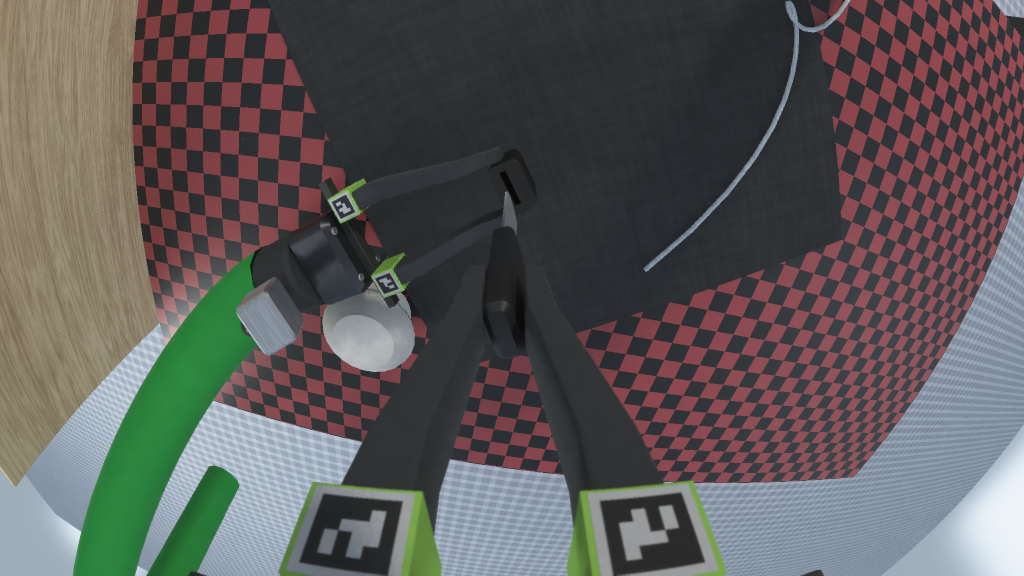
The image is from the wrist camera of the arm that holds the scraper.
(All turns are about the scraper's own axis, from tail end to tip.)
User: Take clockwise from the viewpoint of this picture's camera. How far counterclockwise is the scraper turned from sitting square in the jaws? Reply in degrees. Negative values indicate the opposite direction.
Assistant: 16
